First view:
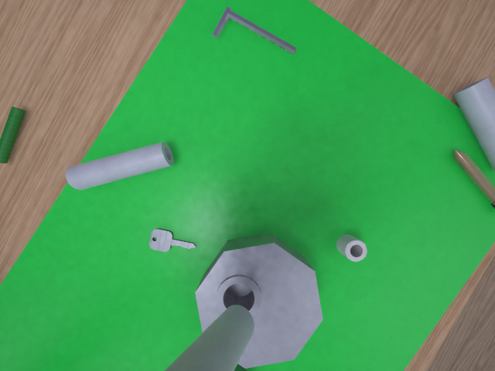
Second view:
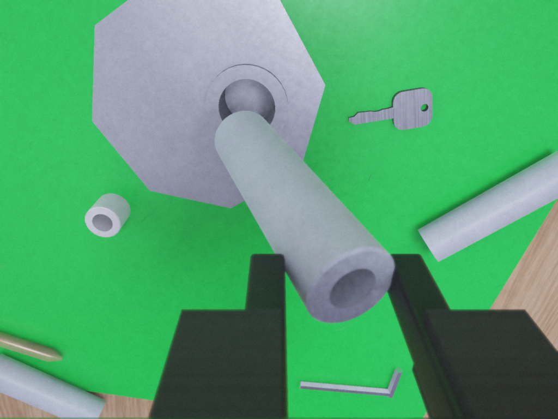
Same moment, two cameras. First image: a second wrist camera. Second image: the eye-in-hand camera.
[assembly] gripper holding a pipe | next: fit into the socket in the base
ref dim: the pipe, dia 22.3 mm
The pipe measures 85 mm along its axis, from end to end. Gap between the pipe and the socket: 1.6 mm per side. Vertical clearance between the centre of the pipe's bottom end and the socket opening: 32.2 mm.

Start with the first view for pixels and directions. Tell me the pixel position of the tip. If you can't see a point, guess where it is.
x=237, y=323
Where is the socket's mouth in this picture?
x=238, y=298
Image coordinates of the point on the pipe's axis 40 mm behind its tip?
x=206, y=365
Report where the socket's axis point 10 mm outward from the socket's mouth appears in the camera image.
x=238, y=307
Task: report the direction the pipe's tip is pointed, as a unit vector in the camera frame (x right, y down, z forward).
[0.28, 0.20, 0.94]
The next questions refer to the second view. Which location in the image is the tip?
x=243, y=139
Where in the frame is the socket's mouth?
x=246, y=108
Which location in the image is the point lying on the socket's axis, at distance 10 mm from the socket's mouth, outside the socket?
x=245, y=114
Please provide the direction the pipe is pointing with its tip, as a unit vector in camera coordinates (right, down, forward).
[-0.36, -0.53, 0.77]
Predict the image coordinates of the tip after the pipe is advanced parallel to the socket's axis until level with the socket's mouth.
x=248, y=116
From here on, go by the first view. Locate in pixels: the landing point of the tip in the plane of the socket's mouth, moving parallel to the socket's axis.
x=239, y=294
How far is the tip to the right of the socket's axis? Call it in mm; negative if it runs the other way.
0.4
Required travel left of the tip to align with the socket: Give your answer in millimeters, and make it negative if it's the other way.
0.4
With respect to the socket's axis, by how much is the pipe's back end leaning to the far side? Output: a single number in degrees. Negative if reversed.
-12
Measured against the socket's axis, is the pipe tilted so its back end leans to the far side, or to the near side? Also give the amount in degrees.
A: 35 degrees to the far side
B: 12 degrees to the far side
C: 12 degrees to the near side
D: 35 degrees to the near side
C
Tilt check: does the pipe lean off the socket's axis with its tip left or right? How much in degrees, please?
right, 18 degrees
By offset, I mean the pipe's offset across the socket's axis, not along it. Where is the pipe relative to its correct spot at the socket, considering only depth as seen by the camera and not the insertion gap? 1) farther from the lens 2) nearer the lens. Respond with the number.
2
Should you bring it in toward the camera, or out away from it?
Out away from it
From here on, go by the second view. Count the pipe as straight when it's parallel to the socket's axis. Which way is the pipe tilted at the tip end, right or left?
Left
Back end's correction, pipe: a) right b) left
b
